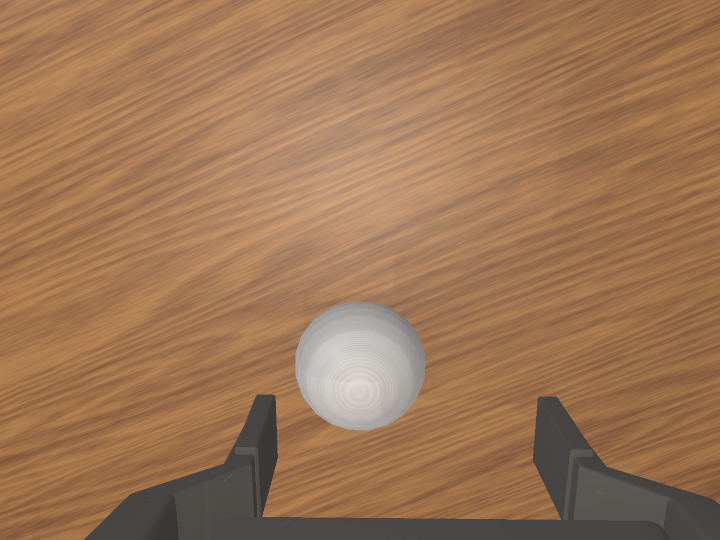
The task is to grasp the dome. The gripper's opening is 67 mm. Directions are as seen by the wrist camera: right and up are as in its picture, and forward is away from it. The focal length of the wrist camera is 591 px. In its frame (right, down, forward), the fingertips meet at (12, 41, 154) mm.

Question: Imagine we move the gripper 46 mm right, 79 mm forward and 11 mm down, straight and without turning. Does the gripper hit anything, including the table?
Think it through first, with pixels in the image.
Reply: Path of the gripper's tip: (405, 427) to (506, 402)
Height above the table: 79 mm to 4 mm
After 67 mm, a finger hits the dome at (379, 388).
Answer: Yes.

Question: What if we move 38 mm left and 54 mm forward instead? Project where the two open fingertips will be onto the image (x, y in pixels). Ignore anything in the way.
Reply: (189, 386) and (379, 387)

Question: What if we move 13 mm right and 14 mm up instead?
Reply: (327, 371) and (585, 373)

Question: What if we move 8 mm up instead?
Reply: (277, 397) and (534, 399)
